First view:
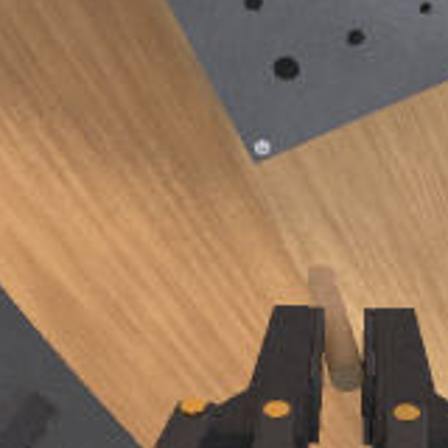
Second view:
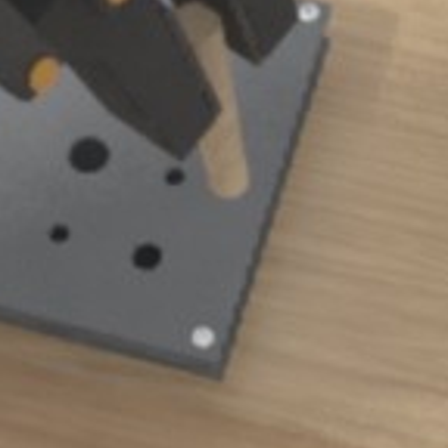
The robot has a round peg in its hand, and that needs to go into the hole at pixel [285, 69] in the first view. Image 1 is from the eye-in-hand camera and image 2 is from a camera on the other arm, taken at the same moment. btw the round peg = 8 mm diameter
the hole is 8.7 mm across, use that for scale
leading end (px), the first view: (320, 277)
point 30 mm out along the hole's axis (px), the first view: (292, 102)
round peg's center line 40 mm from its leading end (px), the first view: (345, 367)
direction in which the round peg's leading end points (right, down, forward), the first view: [-0.13, -0.44, 0.89]
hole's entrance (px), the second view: (146, 255)
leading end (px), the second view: (229, 181)
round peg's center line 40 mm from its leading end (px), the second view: (199, 40)
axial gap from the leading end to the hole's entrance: 72.5 mm
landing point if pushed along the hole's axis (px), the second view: (249, 317)
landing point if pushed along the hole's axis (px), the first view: (298, 158)
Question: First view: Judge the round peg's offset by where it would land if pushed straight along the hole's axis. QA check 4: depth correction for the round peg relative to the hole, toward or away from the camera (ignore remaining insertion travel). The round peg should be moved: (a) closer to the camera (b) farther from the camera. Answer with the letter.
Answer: a
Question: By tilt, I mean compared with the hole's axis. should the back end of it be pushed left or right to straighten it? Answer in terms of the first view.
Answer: left
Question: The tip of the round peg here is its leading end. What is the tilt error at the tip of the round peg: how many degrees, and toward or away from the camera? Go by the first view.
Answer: 4° away from the camera
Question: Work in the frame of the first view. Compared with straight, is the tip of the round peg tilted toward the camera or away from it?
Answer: The tip is tilted 4° away from the camera.
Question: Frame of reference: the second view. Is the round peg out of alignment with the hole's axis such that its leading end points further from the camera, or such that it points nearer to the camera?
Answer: nearer
